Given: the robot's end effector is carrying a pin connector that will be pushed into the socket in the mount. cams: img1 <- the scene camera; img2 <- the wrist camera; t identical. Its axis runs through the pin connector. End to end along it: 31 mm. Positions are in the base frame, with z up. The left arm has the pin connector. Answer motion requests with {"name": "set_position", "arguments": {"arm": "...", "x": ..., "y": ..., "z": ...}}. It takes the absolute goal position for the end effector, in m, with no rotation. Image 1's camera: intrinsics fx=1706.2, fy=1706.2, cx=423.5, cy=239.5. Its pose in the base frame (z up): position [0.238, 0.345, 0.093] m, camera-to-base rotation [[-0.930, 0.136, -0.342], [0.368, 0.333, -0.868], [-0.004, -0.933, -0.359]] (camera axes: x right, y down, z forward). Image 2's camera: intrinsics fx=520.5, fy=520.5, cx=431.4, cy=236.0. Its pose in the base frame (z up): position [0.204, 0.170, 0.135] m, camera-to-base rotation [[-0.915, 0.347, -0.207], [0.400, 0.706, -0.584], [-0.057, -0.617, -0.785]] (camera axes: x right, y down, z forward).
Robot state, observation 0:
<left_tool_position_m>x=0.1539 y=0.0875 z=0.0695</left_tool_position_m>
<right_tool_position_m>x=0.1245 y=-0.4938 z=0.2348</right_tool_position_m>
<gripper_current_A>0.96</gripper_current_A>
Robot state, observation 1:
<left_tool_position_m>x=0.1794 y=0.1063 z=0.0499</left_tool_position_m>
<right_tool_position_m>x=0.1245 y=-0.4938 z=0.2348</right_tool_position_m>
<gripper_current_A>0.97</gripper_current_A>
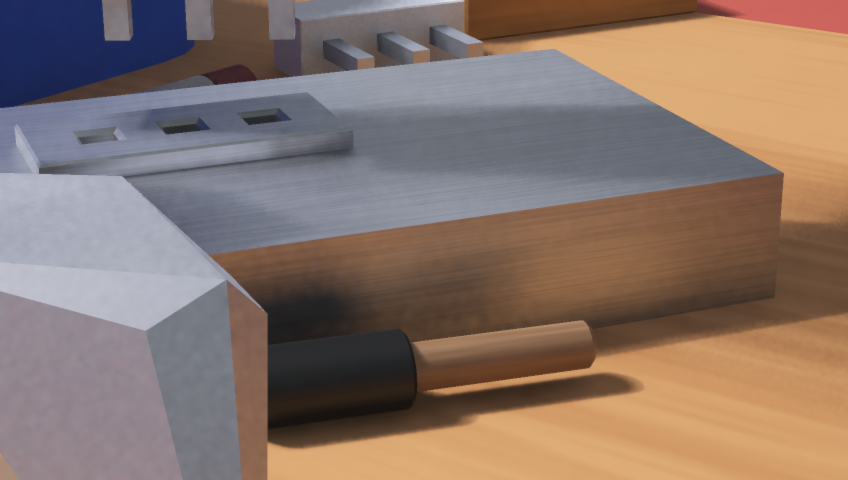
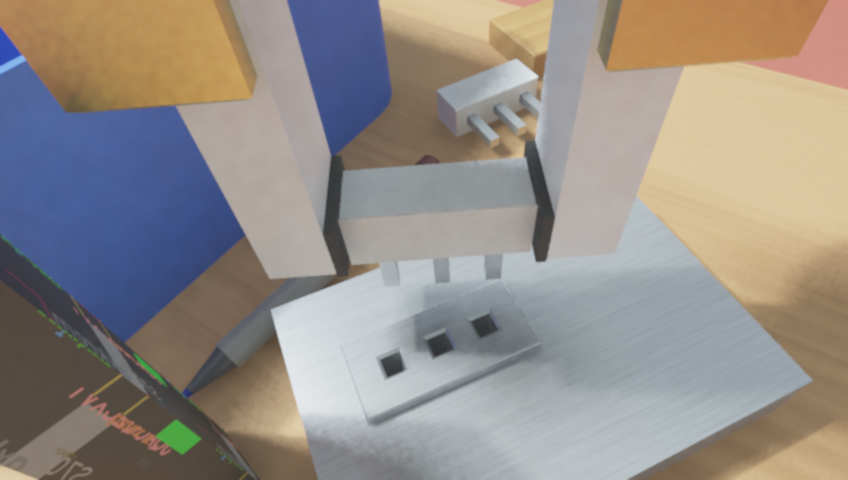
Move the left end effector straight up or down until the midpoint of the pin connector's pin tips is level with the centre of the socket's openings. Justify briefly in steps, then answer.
Now at x=0.1794 y=0.1063 z=0.0499
Move by x=0.0000 y=0.0000 z=-0.0098
x: 0.1794 + 0.0000 = 0.1794
y: 0.1063 + 0.0000 = 0.1063
z: 0.0499 - 0.0098 = 0.0401
So: {"name": "set_position", "arguments": {"arm": "left", "x": 0.1794, "y": 0.1063, "z": 0.0401}}
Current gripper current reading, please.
0.97 A
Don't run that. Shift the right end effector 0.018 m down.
{"name": "set_position", "arguments": {"arm": "right", "x": 0.1245, "y": -0.4938, "z": 0.2168}}
